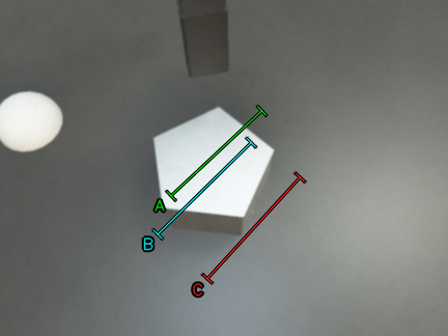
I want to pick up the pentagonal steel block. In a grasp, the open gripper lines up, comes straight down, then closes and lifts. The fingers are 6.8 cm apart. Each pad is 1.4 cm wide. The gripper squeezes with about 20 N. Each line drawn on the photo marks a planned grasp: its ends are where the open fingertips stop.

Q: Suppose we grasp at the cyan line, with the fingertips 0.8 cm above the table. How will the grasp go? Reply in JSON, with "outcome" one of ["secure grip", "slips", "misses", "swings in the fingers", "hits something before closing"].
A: {"outcome": "secure grip"}
